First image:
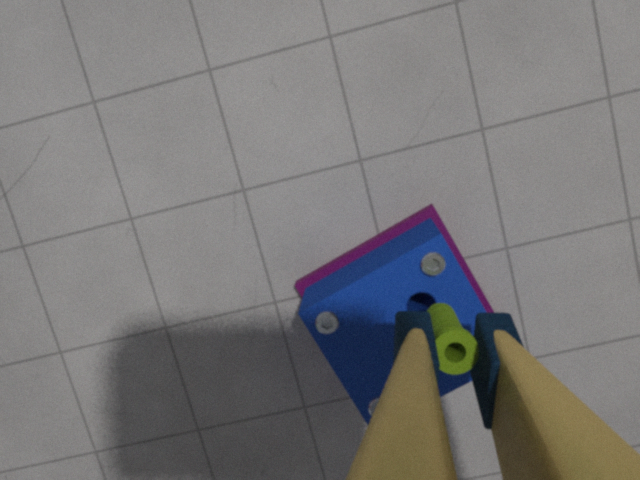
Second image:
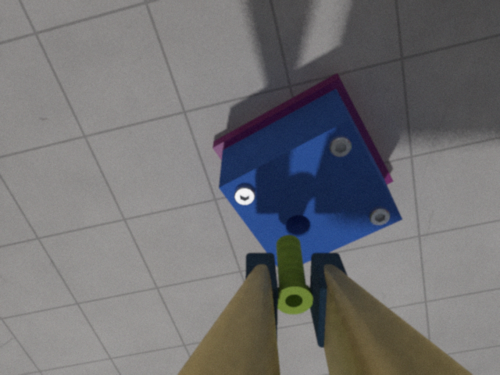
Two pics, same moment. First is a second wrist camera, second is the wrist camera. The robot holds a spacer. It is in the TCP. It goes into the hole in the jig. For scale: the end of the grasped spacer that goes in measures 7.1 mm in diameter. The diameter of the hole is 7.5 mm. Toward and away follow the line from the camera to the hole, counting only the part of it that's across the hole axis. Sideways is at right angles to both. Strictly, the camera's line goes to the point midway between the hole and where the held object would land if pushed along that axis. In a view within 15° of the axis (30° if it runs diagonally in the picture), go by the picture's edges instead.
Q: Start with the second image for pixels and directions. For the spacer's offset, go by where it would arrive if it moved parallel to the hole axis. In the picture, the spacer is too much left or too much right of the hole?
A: Too much left
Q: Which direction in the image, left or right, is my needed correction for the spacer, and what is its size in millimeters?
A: Right, 4 mm
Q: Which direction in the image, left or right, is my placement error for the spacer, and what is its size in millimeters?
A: Left, 4 mm
